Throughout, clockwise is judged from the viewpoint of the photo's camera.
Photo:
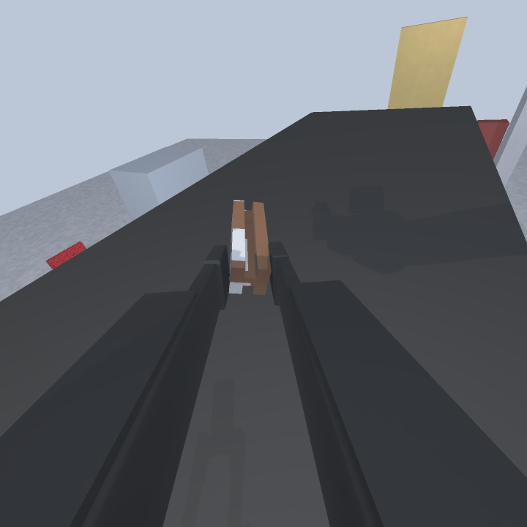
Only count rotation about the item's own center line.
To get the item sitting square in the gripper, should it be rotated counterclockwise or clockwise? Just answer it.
counterclockwise
